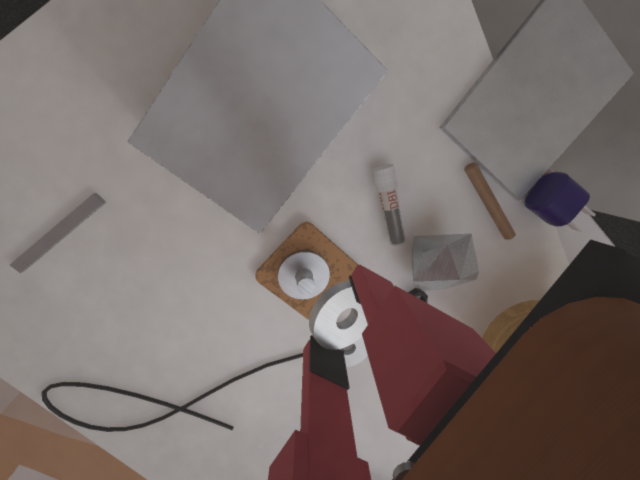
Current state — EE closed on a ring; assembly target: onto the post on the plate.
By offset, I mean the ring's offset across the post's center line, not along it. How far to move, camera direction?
5.5 mm away from the camera.
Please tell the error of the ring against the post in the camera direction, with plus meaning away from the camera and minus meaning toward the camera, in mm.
-5.5 mm
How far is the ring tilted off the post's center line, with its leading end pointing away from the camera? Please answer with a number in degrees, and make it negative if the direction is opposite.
-10
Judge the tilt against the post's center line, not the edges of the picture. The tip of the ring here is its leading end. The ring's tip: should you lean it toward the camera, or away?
away
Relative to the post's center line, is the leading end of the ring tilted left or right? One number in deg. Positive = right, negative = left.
-17
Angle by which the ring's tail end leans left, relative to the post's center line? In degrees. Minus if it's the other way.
-17
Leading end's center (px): [340, 311]
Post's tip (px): [306, 286]
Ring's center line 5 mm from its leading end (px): [346, 318]
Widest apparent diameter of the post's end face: 18 px
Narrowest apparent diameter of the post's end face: 16 px
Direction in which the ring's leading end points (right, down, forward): [-0.45, -0.37, 0.81]
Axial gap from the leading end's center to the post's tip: 42.6 mm
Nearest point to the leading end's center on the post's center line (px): [315, 330]
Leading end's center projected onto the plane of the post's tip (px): [326, 272]
